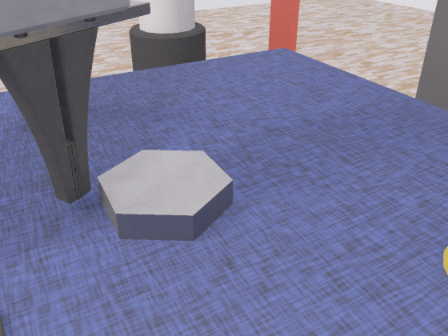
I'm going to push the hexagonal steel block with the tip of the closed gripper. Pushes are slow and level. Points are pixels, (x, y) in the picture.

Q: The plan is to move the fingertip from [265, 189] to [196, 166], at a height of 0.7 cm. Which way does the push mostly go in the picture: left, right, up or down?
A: left

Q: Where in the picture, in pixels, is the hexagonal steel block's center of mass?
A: [165, 190]

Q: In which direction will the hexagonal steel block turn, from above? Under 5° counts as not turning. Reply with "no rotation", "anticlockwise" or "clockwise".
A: anticlockwise
